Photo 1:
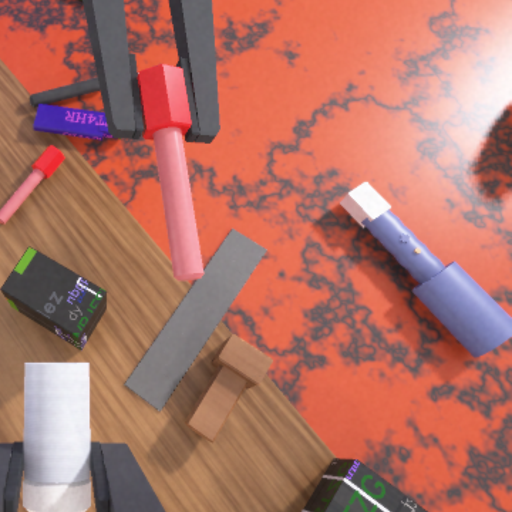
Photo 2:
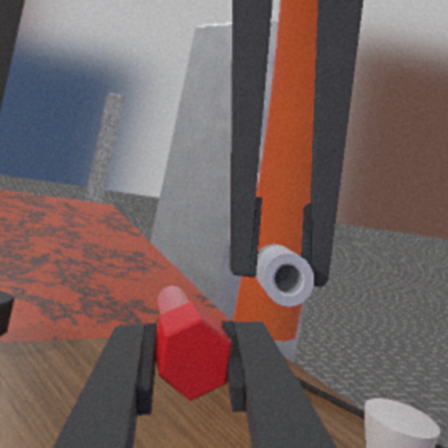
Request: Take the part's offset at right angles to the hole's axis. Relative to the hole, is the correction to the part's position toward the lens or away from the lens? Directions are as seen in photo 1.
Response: Toward the lens
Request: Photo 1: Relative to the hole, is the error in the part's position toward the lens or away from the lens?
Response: Away from the lens
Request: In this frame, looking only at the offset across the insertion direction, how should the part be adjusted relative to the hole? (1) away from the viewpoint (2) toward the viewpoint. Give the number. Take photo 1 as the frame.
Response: 2
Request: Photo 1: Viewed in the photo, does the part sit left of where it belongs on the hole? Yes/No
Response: No
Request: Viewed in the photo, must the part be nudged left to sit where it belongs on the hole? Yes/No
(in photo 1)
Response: Yes
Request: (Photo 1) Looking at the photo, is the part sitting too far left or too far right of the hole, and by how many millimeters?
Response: Too far right, 33 mm
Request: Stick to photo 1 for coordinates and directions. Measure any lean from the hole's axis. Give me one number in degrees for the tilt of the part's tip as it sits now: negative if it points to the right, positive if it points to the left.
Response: -5°
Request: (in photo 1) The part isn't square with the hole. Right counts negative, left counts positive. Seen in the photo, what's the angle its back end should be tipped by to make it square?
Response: -5°
